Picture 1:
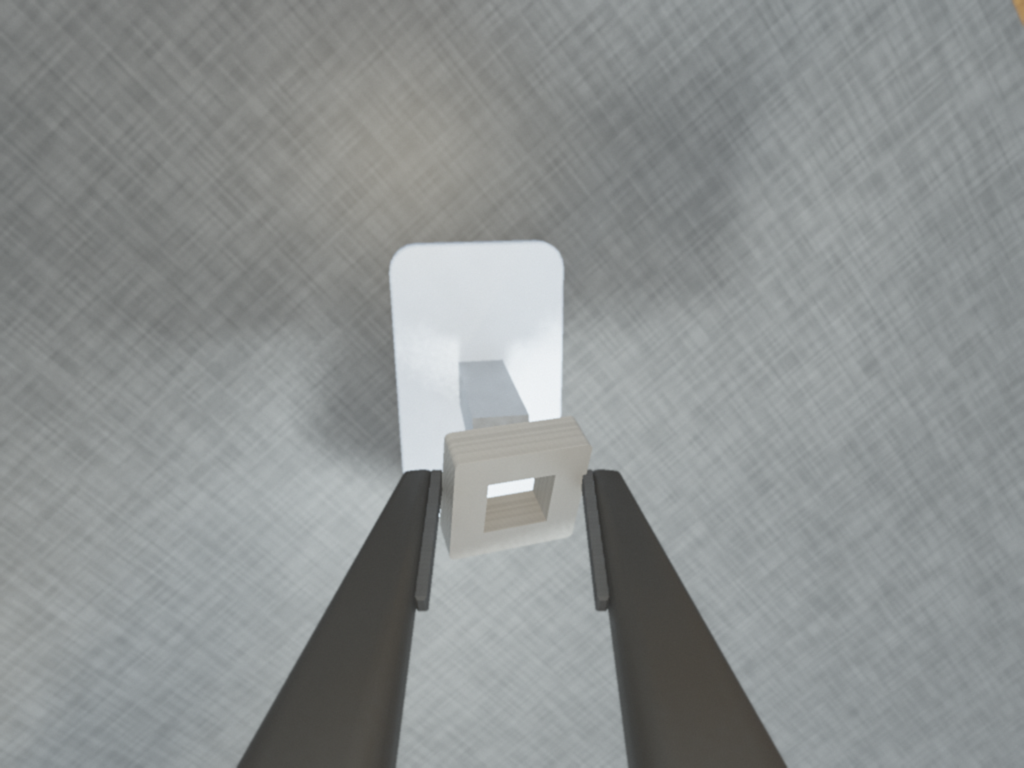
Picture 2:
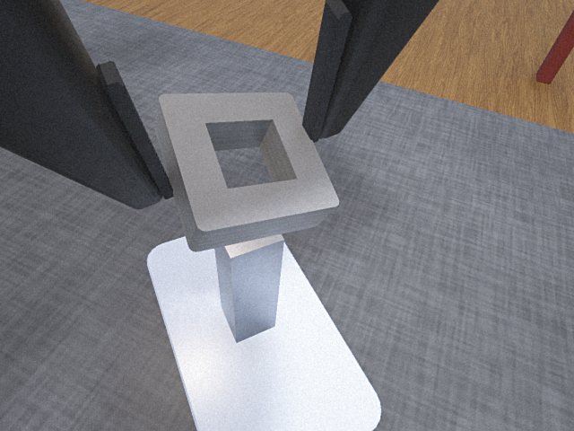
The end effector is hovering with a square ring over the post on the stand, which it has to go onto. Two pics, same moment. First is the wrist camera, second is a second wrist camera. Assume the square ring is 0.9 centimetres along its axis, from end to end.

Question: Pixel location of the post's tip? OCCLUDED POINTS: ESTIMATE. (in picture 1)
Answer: (501, 442)
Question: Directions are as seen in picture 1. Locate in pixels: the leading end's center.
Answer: (505, 472)
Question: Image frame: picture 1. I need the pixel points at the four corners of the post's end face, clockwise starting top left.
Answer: (472, 418), (529, 414), (529, 466), (474, 470)
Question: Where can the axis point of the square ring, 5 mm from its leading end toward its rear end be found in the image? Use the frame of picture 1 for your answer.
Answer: (512, 489)
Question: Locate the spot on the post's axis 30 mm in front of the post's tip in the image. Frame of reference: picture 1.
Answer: (523, 509)
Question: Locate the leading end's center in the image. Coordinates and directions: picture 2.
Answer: (239, 177)
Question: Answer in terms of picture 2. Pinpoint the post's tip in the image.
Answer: (246, 227)
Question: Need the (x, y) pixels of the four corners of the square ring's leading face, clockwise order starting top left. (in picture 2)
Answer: (153, 127), (276, 120), (320, 226), (190, 254)
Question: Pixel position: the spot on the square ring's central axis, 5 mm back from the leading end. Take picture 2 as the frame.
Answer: (246, 163)
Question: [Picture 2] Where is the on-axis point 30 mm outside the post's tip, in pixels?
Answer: (245, 112)
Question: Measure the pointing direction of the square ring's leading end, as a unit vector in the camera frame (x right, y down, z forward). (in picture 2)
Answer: [-0.36, 0.44, 0.82]
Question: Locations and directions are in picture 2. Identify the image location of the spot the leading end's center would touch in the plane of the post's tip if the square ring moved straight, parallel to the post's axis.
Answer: (240, 228)
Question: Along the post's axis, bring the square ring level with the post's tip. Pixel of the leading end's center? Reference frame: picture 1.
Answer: (495, 441)
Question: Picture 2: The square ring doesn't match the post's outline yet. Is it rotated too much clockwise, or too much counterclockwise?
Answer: It's rotated too much clockwise.
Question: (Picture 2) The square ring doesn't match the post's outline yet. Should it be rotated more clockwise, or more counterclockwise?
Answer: It should be rotated more counterclockwise.
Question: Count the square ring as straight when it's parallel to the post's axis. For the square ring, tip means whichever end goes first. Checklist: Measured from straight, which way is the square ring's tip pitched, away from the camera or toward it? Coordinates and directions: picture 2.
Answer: The tip is pitched 15° away from the camera.
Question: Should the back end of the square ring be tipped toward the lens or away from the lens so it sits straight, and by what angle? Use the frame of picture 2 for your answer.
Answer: Away from the lens, 15°
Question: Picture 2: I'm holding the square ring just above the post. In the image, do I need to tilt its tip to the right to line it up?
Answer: Yes
